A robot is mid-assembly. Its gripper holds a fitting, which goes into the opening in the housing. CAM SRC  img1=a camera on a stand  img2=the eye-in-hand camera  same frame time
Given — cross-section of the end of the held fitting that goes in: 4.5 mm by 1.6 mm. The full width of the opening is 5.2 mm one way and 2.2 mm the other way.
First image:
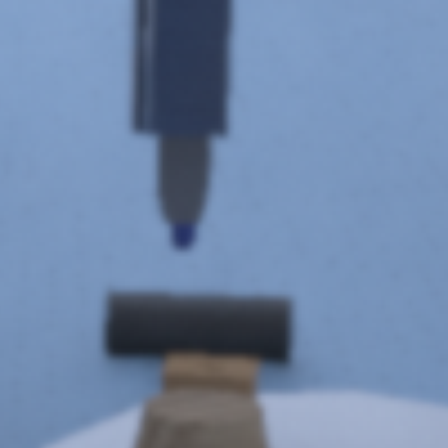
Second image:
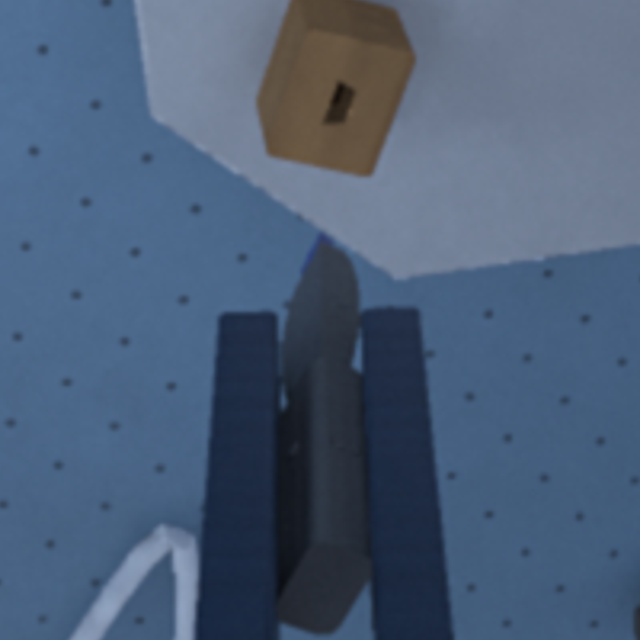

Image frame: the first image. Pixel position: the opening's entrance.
(210, 366)
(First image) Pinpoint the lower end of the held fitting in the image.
(181, 251)
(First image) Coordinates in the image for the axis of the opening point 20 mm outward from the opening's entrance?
(214, 248)
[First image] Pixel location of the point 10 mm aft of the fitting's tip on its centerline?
(183, 190)
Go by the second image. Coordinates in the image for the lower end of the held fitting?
(319, 243)
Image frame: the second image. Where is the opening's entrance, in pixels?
(340, 105)
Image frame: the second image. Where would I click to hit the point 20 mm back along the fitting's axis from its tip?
(320, 367)
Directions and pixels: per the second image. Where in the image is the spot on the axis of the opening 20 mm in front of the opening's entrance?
(371, 206)
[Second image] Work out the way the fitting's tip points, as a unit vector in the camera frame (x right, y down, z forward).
[-0.03, -0.45, 0.89]
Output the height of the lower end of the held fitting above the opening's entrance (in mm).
19
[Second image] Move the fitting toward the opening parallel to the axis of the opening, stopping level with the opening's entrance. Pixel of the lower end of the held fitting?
(295, 147)
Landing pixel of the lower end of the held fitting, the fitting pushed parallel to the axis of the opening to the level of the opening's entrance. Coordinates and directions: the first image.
(177, 360)
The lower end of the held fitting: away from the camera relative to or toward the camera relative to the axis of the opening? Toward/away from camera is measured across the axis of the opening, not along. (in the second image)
Away
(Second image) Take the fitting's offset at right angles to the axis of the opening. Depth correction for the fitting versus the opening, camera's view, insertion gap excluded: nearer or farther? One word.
nearer
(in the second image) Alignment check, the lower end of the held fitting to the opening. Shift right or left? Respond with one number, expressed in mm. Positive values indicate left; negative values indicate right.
-6
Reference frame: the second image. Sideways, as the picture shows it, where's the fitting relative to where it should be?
Too far left
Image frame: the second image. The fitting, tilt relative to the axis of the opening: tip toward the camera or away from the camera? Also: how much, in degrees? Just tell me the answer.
3° away
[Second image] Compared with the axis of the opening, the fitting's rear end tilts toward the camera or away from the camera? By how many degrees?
3° toward
